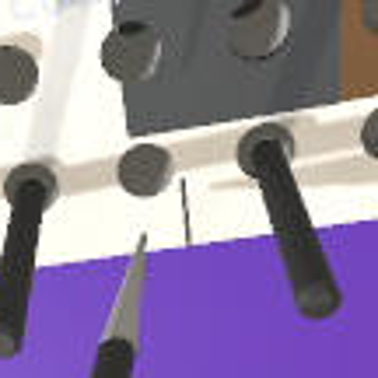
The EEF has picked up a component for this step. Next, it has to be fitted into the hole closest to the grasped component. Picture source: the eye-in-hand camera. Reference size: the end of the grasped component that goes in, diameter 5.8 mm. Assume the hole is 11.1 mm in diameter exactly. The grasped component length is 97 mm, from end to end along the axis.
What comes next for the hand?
Tilt the component's back end 8° to the right and 5° nearer to the camera, pivoting on its tip. Move the component 6 mm nearer to the camera. Then slide it straight in.

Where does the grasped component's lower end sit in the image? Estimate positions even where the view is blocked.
(143, 235)

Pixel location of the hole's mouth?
(145, 170)

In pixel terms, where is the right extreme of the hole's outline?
(174, 168)

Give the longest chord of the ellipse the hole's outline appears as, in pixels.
58 px

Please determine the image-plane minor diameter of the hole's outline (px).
54 px

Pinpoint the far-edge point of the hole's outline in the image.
(147, 197)

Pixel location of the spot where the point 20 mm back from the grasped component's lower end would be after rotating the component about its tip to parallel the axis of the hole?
(146, 284)
